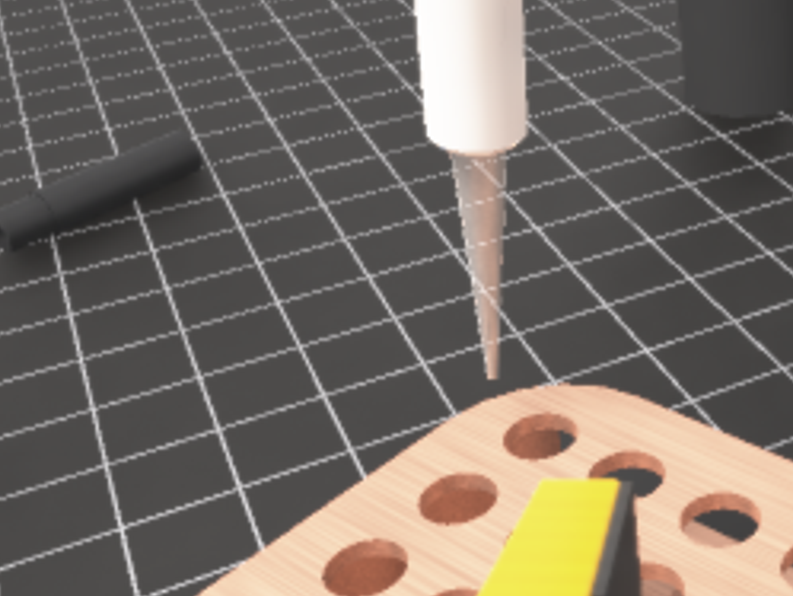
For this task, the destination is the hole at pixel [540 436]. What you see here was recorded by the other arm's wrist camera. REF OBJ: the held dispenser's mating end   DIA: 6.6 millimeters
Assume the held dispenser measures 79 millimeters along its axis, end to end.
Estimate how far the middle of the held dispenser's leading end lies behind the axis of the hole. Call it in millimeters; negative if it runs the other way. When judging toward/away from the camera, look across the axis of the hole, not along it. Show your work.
Bottom at (492, 376), hole at (540, 436)
Gap along the axis ≈ 6.8 mm
Pushed straight in, it lands at (500, 418)
Its miss has a component of 24.3 px away from the viewer
Scale that way ≈ 4.58 px/mm
Offset = 24.3 / 4.58 = 5.3 mm
Final answer: 5.3
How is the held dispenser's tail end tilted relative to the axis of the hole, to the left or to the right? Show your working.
Bottom at (492, 376)
30 mm back along its center line: (479, 163)
If it were straight, that would be at (451, 163)
The difference has a component of 27.6 px to the right
At about 8.88 px/mm, that's 27.6 / 8.88 = 3.1 mm
Its tail end leans asin(3.1 / 30) = 6° that way, so its bottom points to the left
Final answer: Right
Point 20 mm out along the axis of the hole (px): (517, 304)
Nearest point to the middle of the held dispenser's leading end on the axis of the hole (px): (533, 393)
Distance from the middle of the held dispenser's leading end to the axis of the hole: 7.0 mm
